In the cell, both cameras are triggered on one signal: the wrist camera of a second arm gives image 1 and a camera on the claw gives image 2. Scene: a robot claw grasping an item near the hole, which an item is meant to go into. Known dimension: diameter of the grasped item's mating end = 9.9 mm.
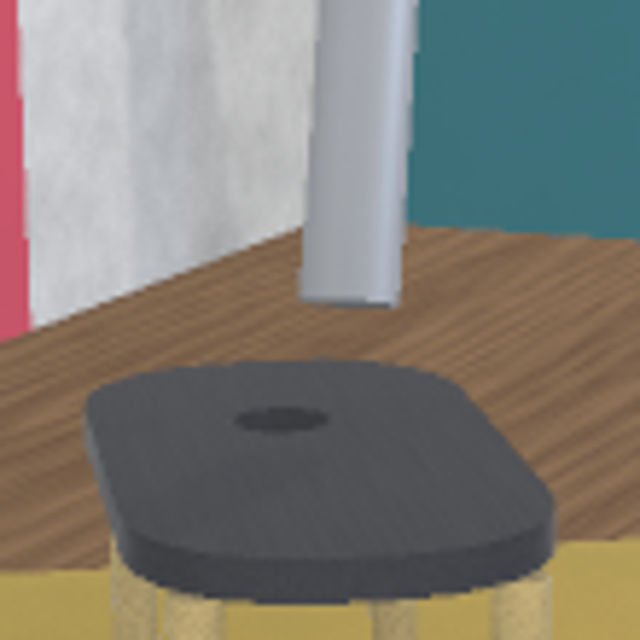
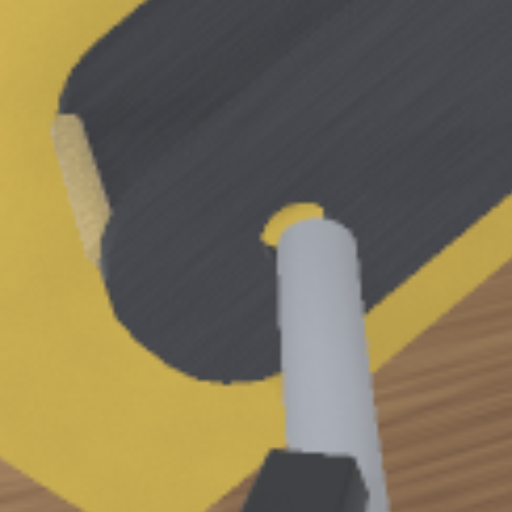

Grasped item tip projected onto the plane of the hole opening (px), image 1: (351, 423)
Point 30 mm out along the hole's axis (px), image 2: (382, 384)
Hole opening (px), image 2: (297, 234)
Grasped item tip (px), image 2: (316, 249)
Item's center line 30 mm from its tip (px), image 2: (332, 436)
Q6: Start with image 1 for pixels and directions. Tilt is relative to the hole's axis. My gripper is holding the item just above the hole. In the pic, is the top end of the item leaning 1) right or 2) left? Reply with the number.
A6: 1
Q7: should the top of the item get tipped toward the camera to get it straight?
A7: yes
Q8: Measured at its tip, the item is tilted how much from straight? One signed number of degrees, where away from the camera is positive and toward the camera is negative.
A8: -16.7°
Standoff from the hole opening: 12.2 mm
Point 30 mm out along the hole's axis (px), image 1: (274, 124)
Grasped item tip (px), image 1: (348, 303)
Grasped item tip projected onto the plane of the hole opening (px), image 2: (286, 192)
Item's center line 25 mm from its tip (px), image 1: (364, 54)
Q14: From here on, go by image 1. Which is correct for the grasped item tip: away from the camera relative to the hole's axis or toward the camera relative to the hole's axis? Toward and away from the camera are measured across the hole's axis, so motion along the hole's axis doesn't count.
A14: Toward
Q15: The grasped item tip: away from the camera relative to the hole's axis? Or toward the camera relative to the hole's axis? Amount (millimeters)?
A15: Toward, 1.9 mm
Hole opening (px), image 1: (281, 420)
